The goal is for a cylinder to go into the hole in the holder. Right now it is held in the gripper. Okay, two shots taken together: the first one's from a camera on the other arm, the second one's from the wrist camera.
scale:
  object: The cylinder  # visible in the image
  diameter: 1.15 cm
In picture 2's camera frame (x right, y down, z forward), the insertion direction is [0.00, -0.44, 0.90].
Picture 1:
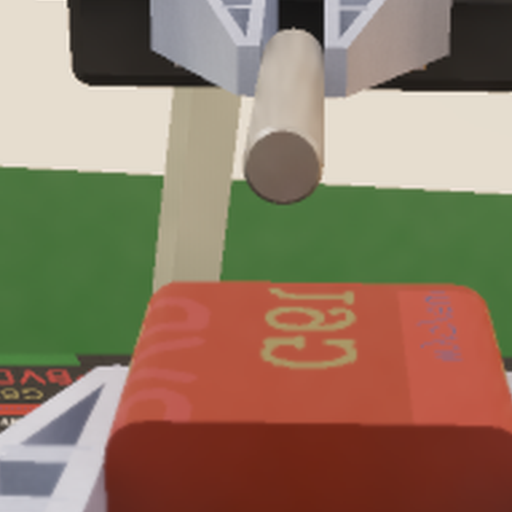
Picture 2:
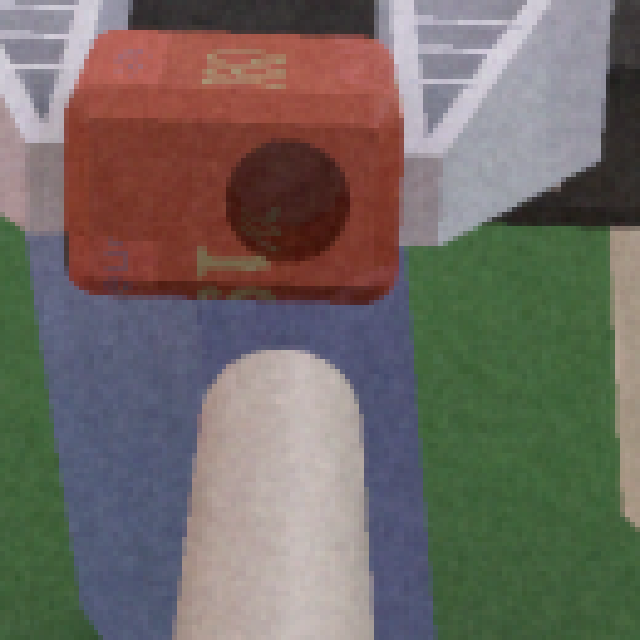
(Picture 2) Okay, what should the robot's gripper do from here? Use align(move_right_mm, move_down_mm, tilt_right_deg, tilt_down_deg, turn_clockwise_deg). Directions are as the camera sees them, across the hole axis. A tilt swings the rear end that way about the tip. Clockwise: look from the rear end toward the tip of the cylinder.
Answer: align(-0.1, 0.3, 0, 0, 0)
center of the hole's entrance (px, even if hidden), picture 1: (264, 367)
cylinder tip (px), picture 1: (282, 166)
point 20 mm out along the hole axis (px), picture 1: (271, 292)
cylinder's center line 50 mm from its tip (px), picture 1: (290, 84)
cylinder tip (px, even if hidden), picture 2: (280, 424)
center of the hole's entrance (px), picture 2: (287, 202)
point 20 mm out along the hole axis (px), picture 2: (285, 256)
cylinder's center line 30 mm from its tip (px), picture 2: (276, 580)
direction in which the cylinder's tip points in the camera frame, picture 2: [0.00, -0.44, 0.90]
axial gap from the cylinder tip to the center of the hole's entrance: 67.9 mm
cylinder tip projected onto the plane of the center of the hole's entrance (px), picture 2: (288, 198)
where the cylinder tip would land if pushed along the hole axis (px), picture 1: (263, 364)
